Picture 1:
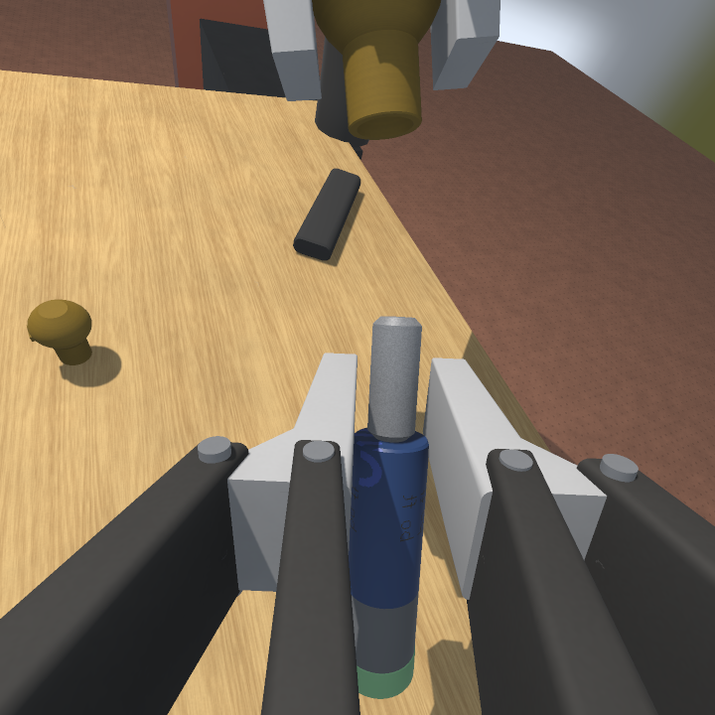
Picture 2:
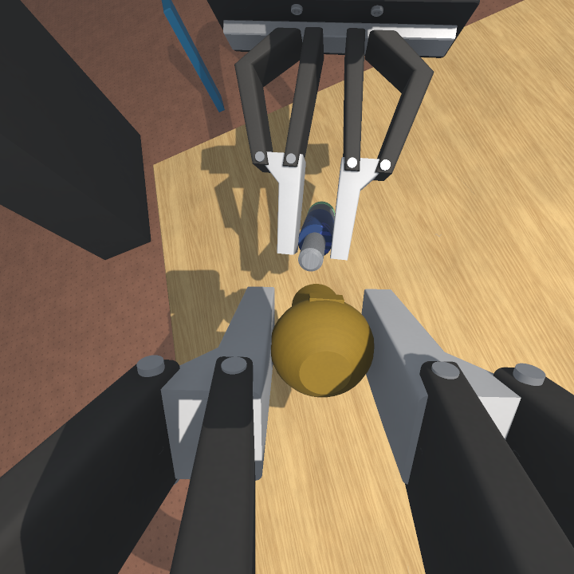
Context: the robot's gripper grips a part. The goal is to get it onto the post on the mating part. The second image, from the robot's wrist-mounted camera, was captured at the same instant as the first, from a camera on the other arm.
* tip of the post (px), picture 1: [397, 317]
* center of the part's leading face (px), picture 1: [385, 127]
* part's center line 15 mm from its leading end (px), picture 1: [380, 53]
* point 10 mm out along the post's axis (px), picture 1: [400, 275]
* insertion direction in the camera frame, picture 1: [-0.05, 0.99, 0.14]
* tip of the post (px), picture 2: [310, 261]
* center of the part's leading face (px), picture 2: [315, 305]
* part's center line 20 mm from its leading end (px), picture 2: [319, 334]
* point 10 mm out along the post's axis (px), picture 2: [308, 269]
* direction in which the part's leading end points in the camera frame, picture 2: [0.01, -0.39, 0.92]
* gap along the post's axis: 43 mm
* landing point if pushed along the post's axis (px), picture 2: [321, 262]
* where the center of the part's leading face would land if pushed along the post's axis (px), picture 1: [375, 315]
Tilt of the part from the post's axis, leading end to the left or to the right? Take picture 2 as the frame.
left
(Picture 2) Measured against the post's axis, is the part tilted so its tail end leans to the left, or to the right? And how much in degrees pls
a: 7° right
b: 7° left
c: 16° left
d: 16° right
a
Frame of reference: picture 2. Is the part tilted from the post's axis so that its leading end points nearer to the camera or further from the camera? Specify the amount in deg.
4° further
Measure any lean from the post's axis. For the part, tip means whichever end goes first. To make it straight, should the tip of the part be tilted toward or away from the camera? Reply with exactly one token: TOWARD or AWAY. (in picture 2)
TOWARD
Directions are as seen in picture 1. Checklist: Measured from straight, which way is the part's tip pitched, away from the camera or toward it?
The tip is pitched 4° away from the camera.
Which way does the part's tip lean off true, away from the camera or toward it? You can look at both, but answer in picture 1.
Away
